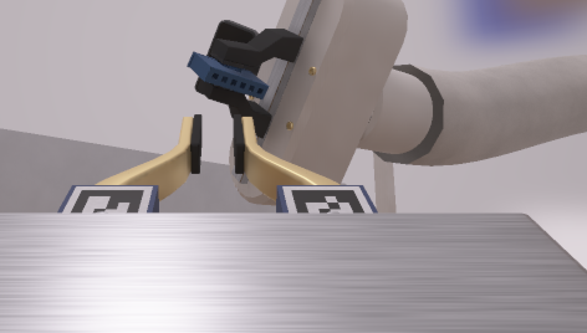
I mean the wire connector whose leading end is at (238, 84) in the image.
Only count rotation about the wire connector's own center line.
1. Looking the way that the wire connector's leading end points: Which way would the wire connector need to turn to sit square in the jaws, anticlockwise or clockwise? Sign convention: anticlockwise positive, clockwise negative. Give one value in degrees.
-4
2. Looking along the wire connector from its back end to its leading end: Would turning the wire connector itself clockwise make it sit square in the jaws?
Yes
